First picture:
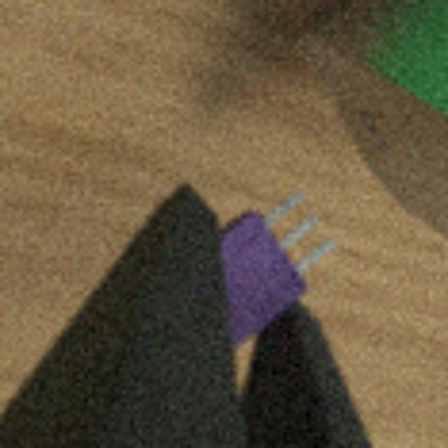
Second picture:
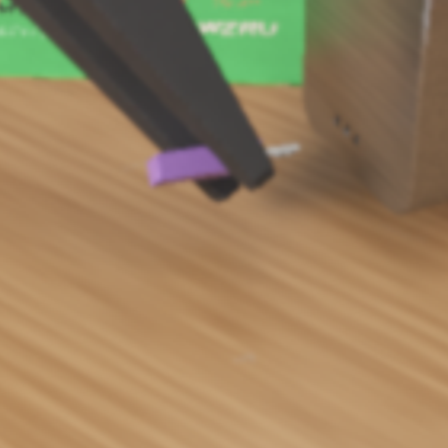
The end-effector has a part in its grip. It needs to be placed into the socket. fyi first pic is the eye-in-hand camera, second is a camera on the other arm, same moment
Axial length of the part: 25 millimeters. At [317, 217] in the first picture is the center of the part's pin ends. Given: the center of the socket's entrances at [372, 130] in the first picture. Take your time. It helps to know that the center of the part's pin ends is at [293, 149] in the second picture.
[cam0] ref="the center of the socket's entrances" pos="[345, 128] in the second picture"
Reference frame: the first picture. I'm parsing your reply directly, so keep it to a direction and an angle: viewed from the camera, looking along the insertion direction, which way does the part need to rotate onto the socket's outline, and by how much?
clockwise 40°

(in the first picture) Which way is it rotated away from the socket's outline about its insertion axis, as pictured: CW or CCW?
CCW

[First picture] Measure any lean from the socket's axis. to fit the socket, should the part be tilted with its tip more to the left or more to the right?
left

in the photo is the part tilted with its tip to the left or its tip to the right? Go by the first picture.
right

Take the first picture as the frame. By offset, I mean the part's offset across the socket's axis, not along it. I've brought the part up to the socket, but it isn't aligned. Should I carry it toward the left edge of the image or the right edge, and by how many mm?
The left edge, 2.6 mm

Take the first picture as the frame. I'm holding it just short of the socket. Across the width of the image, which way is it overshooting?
To the right.

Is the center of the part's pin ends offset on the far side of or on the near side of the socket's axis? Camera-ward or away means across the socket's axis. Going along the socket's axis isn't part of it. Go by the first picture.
Far side

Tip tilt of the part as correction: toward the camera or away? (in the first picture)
As correction, the tip should be tilted 9° toward the camera.
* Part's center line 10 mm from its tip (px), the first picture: [255, 266]
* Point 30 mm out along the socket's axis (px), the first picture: [199, 307]
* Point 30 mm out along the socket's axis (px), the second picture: [193, 170]
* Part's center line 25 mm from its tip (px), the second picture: [153, 170]
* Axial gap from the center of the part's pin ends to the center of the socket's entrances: 12.2 mm
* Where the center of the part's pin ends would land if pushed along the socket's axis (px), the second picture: [354, 132]
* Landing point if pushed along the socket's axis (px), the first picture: [384, 147]

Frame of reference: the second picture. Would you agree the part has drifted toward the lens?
Yes

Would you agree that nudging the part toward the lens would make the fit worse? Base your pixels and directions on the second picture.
Yes
